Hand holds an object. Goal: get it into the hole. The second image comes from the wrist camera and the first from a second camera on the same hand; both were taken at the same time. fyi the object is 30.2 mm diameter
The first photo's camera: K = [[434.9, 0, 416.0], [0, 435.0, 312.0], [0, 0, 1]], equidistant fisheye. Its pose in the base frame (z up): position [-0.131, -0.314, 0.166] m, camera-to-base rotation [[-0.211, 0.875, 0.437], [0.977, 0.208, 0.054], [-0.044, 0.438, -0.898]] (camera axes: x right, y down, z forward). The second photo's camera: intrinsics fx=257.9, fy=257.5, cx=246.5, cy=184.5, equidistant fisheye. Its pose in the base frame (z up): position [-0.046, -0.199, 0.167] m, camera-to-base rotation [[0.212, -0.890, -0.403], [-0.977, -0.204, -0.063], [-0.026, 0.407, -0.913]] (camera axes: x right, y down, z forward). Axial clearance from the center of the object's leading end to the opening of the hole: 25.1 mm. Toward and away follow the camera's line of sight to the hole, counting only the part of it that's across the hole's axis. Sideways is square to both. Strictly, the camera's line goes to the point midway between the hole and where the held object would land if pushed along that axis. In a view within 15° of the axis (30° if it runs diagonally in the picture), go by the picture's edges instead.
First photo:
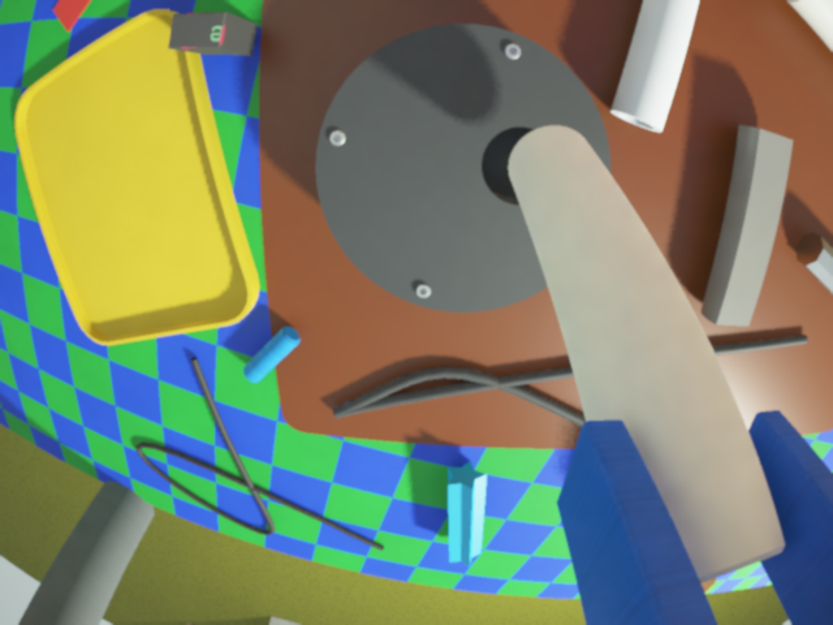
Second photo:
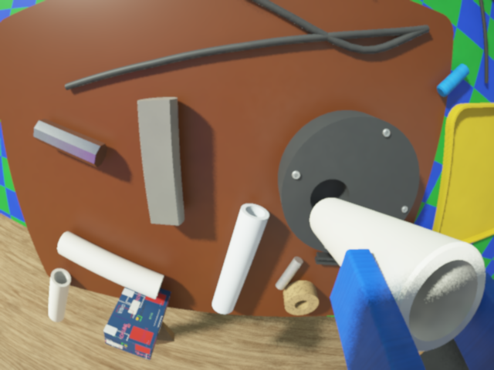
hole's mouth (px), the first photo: (521, 166)

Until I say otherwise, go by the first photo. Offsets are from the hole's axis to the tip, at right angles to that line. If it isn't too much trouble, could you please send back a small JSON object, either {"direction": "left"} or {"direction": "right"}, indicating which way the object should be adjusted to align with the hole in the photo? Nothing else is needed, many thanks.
{"direction": "left"}
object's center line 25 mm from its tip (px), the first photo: (572, 205)
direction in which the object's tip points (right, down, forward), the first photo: [-0.02, -0.74, 0.67]
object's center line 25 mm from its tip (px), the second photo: (340, 226)

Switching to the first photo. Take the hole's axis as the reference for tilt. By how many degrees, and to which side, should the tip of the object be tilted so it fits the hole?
4° to the right

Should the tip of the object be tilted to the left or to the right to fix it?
The tip should be tilted to the right.
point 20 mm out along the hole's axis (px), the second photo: (337, 210)
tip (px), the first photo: (550, 164)

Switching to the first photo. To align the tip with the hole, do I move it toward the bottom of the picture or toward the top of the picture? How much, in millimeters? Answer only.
4.0 mm down

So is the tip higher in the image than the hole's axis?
yes
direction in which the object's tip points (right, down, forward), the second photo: [0.09, -0.03, 1.00]
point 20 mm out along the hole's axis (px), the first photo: (531, 173)
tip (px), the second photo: (330, 219)
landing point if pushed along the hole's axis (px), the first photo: (535, 157)
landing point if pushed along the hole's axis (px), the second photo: (322, 202)
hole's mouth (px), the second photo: (330, 198)

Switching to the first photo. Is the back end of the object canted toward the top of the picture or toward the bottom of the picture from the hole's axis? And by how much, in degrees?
22° down

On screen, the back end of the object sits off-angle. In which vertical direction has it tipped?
Down

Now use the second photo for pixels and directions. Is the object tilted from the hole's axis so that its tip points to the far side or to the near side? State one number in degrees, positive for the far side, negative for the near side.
+21

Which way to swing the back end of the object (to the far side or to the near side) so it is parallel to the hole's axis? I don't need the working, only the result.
far side
